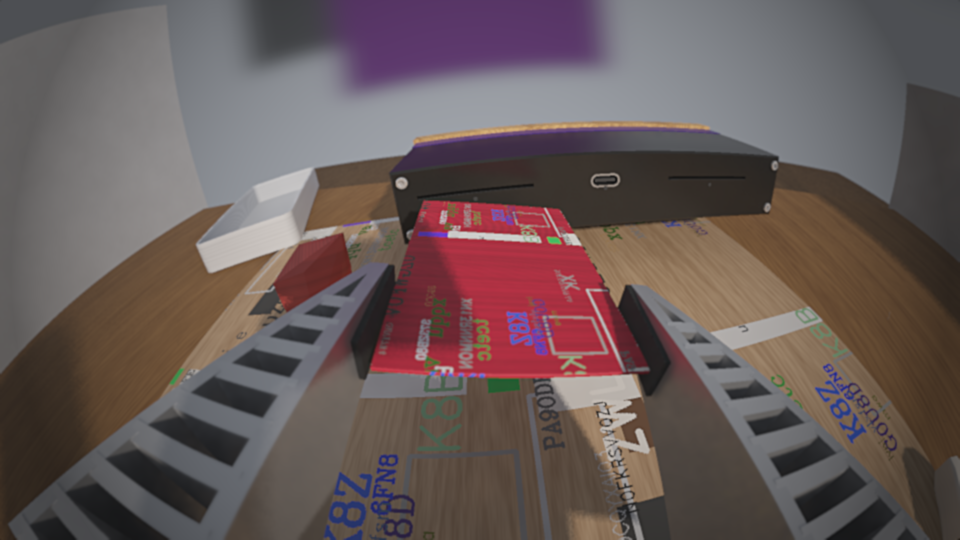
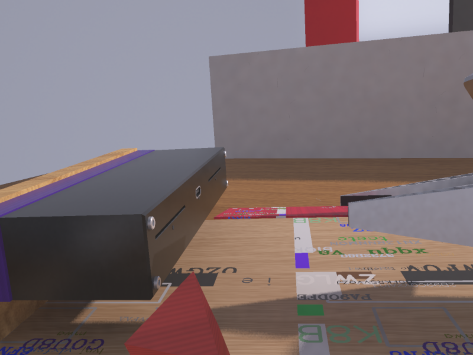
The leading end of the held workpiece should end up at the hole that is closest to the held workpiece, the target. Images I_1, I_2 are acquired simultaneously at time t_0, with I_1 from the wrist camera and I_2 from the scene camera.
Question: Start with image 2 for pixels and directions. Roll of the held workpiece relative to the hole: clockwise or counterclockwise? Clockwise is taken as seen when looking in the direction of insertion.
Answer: Clockwise

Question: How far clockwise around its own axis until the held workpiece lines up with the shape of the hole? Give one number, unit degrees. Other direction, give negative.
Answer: -10.7

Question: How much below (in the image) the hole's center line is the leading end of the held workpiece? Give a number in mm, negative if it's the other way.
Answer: -3.0

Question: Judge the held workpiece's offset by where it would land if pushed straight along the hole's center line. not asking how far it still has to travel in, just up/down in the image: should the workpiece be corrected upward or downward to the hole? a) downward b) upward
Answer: a

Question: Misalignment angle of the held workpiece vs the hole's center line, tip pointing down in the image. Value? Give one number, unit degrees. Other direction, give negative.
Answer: -0.5

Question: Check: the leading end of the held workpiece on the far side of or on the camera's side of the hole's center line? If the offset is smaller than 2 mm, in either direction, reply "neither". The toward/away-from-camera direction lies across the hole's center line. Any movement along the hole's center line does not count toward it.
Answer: Far side

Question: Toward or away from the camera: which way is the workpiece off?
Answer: Away from the camera

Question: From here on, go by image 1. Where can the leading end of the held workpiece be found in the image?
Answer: [492, 205]

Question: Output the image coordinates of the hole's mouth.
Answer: [474, 191]

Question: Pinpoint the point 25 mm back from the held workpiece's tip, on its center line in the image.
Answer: [497, 231]

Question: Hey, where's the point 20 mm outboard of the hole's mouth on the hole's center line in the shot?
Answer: [474, 205]

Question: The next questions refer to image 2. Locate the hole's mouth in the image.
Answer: [172, 220]

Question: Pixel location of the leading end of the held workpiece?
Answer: [222, 212]

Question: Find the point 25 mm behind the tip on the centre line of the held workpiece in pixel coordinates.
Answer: [272, 212]

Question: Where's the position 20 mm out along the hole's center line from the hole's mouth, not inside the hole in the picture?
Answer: [211, 219]

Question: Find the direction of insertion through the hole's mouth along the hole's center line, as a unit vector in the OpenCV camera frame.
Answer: [-0.99, 0.04, 0.13]

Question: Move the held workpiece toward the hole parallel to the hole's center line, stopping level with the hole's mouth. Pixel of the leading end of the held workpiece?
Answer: [175, 214]

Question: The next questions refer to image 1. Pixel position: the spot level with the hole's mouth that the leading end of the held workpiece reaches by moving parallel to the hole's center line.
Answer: [490, 187]

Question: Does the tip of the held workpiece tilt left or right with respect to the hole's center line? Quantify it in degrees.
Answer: 1.1° left

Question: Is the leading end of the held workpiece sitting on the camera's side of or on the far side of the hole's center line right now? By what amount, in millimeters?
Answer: 1.5 mm to the camera's side

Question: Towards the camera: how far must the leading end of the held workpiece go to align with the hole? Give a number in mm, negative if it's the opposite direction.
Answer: -1.5
